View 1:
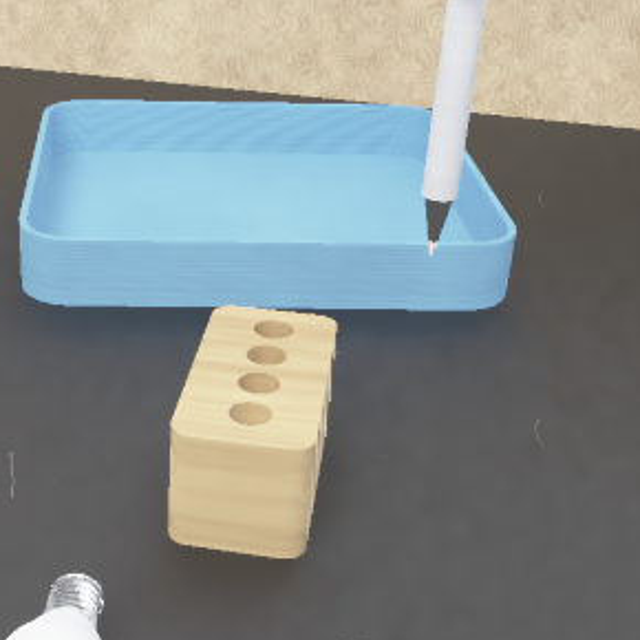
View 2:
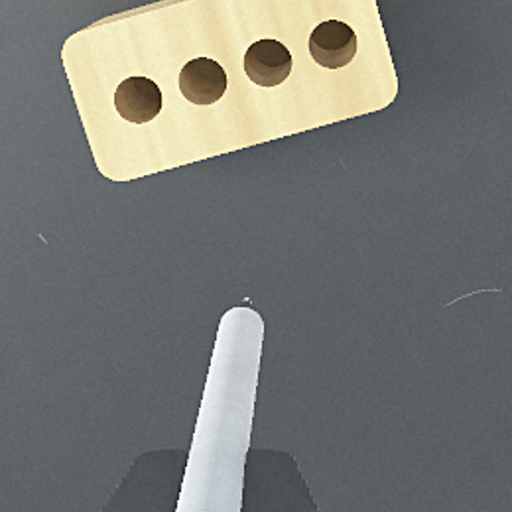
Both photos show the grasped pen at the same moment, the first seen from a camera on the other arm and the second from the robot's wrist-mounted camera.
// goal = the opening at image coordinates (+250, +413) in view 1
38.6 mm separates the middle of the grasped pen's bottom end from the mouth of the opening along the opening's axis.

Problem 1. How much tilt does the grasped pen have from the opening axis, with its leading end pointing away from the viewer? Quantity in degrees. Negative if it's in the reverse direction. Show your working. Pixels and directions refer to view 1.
If it were straight, the grasped pen would be seen about 66° from end-on
It's seen about 66° from end-on
Its tail end leans 66 - 66 = 0°
=> 0
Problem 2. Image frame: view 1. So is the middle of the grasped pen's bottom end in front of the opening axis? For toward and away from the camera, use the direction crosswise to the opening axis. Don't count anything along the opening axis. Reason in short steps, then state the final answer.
View 1: leading end at (431, 254), opening at (250, 413)
View 2: leading end at (247, 299), opening at (138, 99)
Let g be the gap along the axis, d the offset away from view 1's camera, and s the offset to the right in view 1
s ≈ 38.0 mm
In view 1 it looks 39.2 mm out along the axis: 0.85 g + 0.52 d - 0.04 s = 39.2
In view 2 it looks 14.6 mm out along the axis: 0.23 g - 0.85 d + 0.48 s = 14.6
Solving: g = 38.9 mm, d = 14.8 mm
=> No
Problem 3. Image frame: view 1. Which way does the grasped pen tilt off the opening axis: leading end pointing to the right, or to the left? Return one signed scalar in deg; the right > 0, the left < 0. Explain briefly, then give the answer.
Leading end at (431, 254)
50 mm back along its center line: (461, 36)
If it were straight, that would be at (461, 36)
The difference has a component of 0.0 px to the right
At about 4.87 px/mm, that's 0.0 / 4.87 = 0.0 mm
Its tail end leans asin(0.0 / 50) = 0° that way
=> 0
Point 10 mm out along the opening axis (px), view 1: (252, 377)
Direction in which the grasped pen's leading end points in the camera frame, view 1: [-0.02, 0.87, 0.50]
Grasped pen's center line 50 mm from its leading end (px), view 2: (225, 418)
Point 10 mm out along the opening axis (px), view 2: (130, 108)
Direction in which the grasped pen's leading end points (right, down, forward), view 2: [0.00, -0.17, 0.98]
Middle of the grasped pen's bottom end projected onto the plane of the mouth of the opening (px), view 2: (257, 238)
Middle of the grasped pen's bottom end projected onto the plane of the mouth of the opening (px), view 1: (410, 398)
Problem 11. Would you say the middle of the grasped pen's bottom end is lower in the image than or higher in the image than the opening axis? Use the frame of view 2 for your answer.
Lower
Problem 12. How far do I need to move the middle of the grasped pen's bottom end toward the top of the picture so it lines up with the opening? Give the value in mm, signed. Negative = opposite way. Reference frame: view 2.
31.5
